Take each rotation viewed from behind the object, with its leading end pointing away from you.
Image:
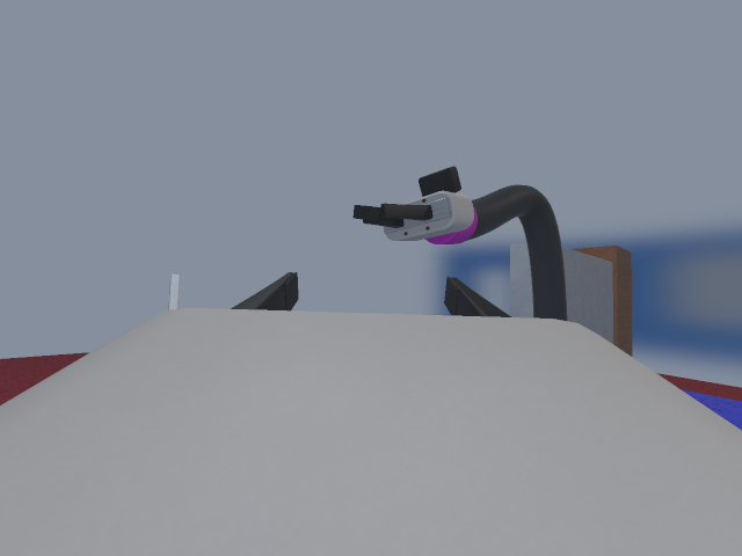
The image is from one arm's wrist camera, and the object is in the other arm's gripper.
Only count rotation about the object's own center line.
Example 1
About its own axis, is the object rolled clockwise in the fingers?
No
